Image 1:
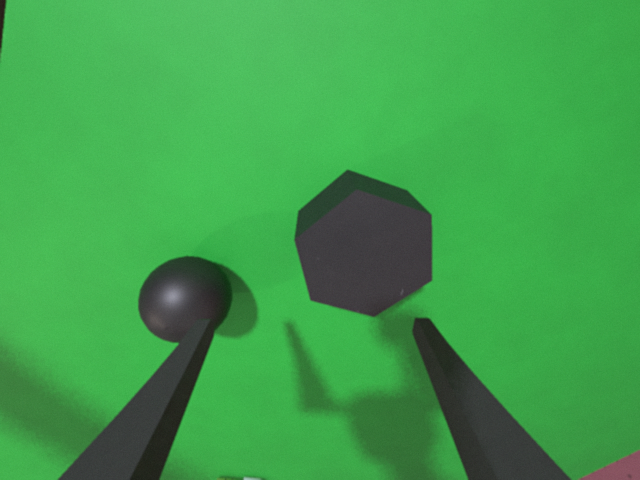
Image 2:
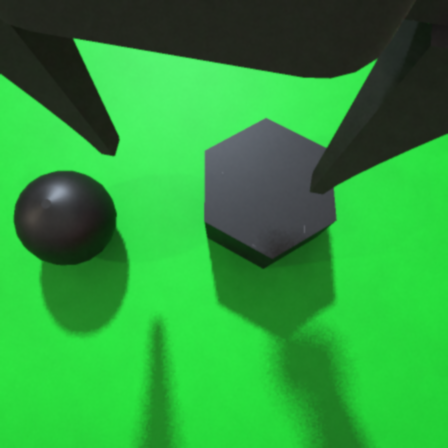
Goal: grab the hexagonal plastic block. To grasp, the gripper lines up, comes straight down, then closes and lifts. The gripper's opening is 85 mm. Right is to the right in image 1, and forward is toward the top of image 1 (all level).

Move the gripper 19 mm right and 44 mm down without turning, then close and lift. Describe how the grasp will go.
A finger hits the hexagonal plastic block on the way in.

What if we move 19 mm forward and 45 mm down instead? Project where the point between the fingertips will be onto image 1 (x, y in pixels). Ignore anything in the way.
(313, 237)

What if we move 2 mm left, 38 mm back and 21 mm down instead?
(311, 349)

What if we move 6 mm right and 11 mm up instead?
(328, 345)

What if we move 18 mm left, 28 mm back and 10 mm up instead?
(274, 390)

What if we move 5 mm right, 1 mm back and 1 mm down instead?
(326, 325)

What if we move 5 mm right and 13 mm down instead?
(325, 305)

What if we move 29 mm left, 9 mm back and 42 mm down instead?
(263, 283)
